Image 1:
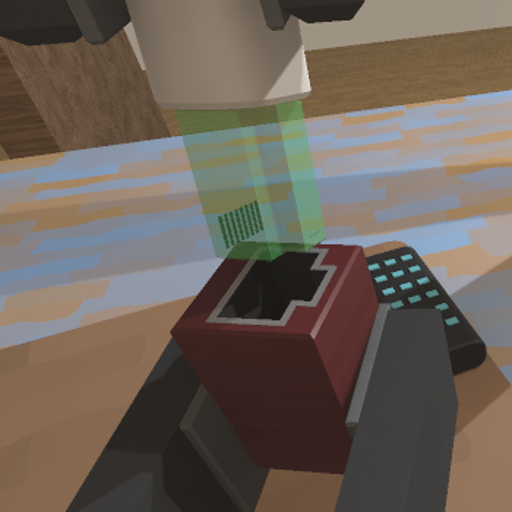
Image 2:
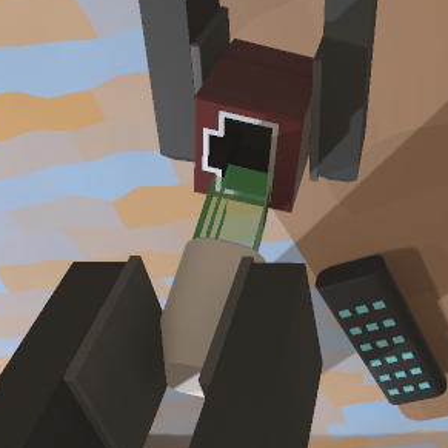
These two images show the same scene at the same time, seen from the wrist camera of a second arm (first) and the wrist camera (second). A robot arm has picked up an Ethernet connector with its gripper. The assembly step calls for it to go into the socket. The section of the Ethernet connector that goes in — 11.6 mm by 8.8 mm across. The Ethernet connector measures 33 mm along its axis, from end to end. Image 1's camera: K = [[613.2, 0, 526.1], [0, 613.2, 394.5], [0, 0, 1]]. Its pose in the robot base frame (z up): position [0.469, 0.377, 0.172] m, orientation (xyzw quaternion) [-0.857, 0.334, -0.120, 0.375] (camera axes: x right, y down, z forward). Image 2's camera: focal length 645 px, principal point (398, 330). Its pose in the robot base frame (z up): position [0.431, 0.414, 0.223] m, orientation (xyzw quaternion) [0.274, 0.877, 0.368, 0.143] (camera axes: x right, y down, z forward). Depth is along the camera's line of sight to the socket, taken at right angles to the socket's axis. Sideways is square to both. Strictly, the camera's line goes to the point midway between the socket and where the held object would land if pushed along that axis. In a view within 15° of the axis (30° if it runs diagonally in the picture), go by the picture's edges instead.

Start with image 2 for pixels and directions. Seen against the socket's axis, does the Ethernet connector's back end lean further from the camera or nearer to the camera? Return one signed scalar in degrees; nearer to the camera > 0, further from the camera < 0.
-16.2
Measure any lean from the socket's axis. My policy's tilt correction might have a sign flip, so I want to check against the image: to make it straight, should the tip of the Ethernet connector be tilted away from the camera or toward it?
The tip should be tilted away from the camera.
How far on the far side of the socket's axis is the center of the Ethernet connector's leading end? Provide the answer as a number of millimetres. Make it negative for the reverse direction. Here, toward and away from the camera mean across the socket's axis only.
4.4
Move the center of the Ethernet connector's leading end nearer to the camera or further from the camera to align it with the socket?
nearer
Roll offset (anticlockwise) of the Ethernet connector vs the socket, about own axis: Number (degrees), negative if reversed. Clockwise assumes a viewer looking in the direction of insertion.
-3.0
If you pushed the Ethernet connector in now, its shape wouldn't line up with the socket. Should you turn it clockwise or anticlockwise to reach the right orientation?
Turn it anticlockwise.
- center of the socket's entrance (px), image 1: (270, 283)
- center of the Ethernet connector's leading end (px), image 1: (272, 244)
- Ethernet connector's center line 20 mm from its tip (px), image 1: (226, 45)
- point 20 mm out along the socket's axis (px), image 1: (190, 101)
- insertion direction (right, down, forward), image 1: [0.05, 0.67, 0.74]
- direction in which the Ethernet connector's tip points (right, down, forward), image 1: [0.02, 0.86, 0.52]
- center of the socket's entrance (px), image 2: (246, 158)
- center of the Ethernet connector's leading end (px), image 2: (248, 193)
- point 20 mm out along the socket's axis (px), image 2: (213, 230)
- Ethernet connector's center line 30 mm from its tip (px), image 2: (200, 358)
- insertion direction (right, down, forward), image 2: [0.04, -0.67, 0.74]
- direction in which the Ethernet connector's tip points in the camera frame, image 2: [0.10, -0.85, 0.51]
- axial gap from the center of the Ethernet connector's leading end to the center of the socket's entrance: 1.8 mm
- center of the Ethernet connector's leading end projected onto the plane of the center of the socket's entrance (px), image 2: (251, 187)
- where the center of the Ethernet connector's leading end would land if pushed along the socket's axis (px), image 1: (278, 257)
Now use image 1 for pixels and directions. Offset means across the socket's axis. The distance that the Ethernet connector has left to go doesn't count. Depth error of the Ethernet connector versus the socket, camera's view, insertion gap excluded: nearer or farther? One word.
farther
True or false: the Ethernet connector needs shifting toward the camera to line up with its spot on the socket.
True
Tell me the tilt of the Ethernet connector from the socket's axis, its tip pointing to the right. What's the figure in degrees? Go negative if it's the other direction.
-9.3
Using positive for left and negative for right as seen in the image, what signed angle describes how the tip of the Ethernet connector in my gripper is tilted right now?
9.3°
